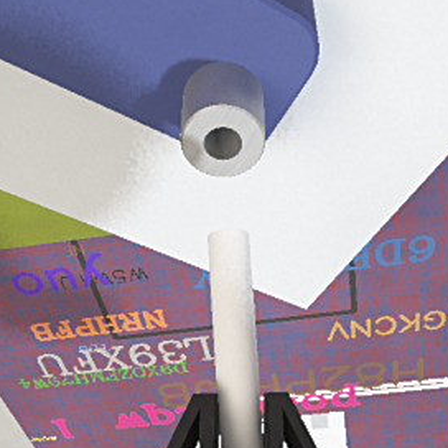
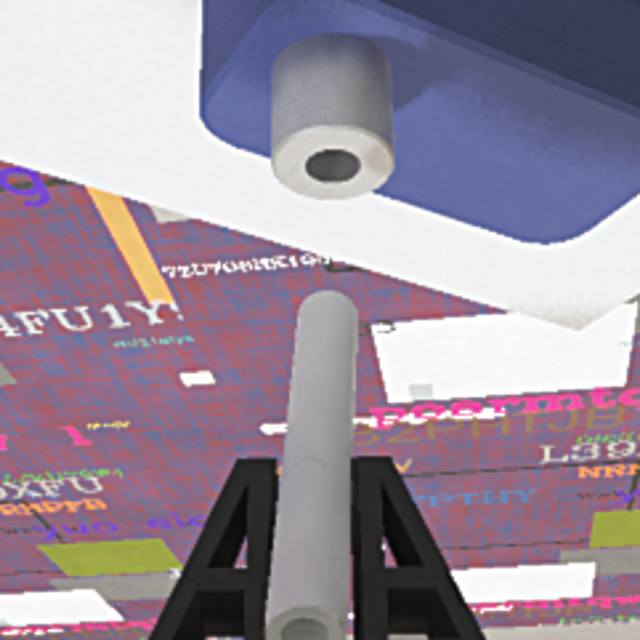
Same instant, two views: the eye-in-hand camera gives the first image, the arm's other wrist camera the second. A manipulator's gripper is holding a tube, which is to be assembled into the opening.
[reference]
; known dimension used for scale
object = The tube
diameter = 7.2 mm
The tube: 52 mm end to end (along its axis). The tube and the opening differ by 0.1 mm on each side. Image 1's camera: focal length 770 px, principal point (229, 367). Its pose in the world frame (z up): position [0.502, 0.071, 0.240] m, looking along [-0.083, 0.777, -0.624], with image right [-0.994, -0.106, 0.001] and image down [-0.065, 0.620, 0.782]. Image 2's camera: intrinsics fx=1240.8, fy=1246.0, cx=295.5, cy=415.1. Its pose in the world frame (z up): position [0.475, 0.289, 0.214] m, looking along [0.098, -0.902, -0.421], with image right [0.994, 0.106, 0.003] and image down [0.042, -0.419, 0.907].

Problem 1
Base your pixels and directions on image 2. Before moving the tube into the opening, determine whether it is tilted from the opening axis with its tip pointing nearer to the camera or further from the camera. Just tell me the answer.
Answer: further
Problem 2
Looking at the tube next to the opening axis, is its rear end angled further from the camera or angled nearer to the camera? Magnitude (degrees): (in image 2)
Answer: 29° nearer
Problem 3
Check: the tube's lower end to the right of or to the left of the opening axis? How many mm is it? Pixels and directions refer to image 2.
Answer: 1 mm left
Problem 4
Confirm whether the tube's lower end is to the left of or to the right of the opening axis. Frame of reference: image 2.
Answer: left
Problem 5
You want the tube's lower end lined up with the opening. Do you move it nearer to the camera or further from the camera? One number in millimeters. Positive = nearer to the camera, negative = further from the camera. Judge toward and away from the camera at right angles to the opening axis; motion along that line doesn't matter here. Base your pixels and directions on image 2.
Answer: -2
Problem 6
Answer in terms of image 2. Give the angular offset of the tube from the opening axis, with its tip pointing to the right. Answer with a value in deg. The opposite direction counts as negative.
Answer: 3
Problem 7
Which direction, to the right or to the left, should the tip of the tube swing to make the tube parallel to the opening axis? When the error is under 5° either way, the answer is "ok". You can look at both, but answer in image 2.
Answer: ok
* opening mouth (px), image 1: (222, 143)
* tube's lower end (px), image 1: (228, 235)
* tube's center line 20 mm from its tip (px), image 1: (235, 349)
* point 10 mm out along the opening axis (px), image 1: (222, 177)
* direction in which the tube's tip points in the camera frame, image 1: [-0.06, -0.98, 0.17]
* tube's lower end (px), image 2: (328, 316)
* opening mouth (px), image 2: (333, 166)
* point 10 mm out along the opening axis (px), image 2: (334, 231)
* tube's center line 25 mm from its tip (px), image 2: (318, 443)
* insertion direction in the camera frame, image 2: [0.00, -0.91, 0.42]
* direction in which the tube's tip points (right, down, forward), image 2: [0.06, -0.59, 0.80]
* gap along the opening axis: 23 mm
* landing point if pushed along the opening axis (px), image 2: (325, 156)
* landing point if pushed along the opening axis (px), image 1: (228, 153)
